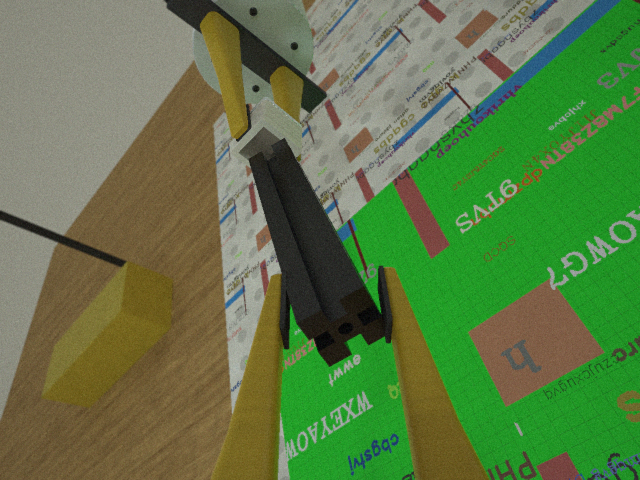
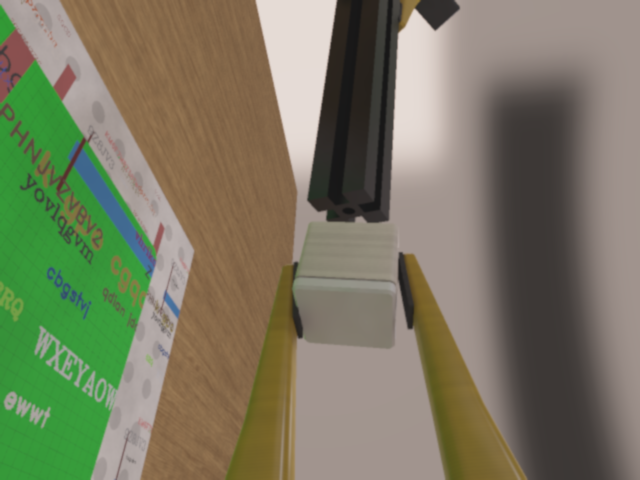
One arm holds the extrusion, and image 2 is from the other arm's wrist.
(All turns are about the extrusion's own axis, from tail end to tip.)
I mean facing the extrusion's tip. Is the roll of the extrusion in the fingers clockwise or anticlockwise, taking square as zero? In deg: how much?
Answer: clockwise, 23°
